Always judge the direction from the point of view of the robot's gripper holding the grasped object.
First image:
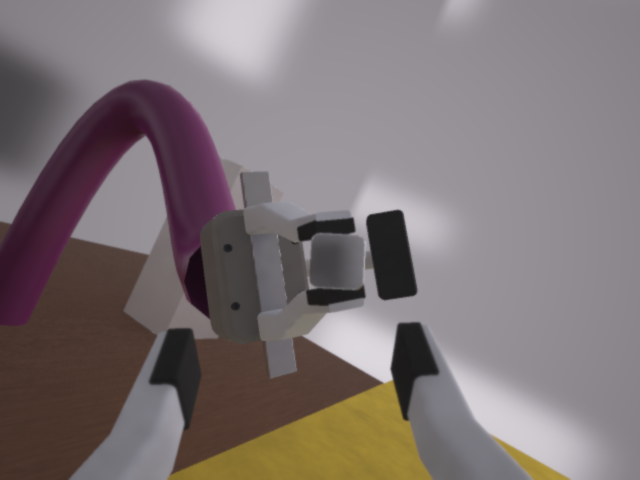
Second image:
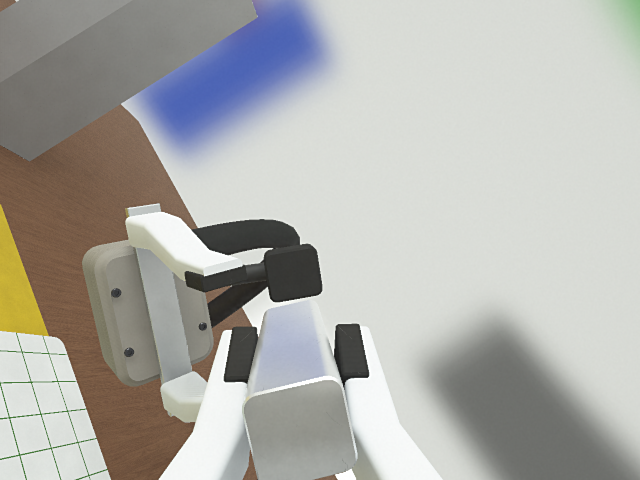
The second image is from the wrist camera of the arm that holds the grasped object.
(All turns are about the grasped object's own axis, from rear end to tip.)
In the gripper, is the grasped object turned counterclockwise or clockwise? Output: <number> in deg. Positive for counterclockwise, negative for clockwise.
11.2
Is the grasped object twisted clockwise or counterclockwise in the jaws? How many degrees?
11.2 degrees counterclockwise
